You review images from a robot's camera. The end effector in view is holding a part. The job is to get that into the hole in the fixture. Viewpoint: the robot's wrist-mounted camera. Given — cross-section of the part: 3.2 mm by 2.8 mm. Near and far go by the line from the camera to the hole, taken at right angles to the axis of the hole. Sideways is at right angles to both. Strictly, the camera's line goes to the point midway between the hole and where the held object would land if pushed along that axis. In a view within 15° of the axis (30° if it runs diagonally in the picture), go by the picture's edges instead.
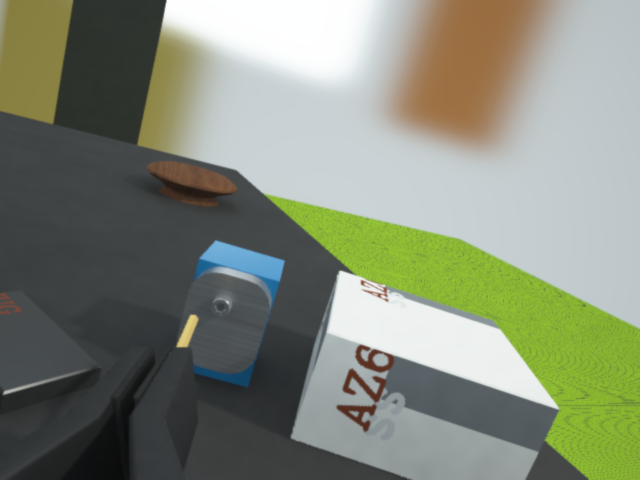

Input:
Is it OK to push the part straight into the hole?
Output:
No. Swing the part's back end 6.2° left and 10.1° closer to the camera, pivoting on its tip. Twist it 17.1° clockwise, as seen from its back end. Shift the part 5.9 mm right and 0.5 mm farther from the camera. Then slide it straight in.
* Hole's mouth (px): [220, 307]
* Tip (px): [193, 318]
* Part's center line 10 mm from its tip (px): [185, 338]
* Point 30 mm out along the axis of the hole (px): [199, 346]
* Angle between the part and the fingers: 10.1°
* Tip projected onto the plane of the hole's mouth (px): [206, 298]
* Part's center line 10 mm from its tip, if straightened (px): [184, 332]
